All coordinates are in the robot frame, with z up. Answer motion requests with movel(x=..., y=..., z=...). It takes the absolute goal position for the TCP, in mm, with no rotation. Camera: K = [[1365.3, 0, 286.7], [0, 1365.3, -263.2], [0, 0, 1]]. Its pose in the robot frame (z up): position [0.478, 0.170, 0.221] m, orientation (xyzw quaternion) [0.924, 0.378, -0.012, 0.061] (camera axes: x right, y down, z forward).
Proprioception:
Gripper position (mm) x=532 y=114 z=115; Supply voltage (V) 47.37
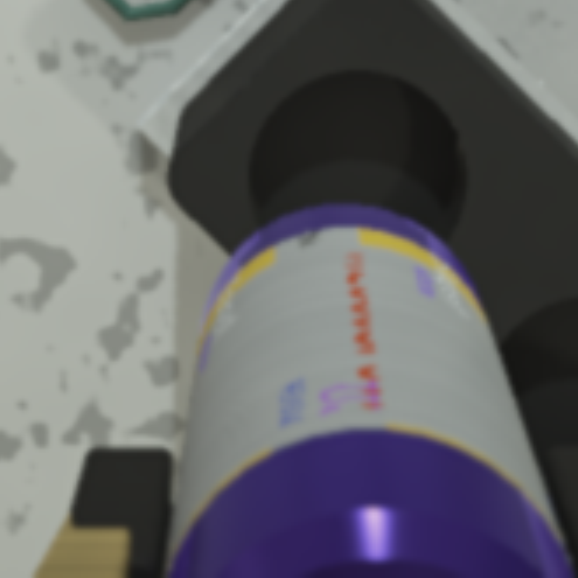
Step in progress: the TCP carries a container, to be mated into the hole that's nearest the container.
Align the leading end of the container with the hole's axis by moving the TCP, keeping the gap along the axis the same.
movel(x=536, y=117, z=115)
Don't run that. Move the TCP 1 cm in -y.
movel(x=532, y=104, z=115)
